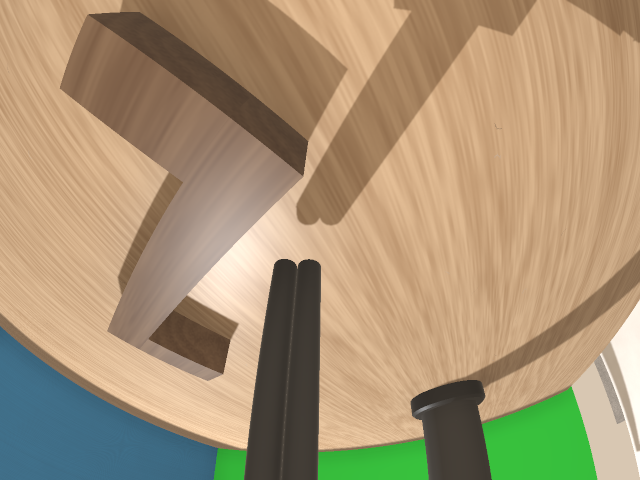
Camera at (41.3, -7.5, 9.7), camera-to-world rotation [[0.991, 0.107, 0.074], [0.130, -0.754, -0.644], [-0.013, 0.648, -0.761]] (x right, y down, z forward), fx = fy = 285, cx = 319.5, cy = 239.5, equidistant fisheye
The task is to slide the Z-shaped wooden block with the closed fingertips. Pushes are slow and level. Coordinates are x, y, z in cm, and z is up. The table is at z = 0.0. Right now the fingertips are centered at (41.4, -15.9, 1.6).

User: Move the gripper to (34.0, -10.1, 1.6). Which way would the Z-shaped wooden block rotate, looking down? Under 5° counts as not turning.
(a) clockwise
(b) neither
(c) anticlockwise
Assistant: c

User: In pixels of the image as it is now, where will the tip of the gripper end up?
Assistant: (102, 122)
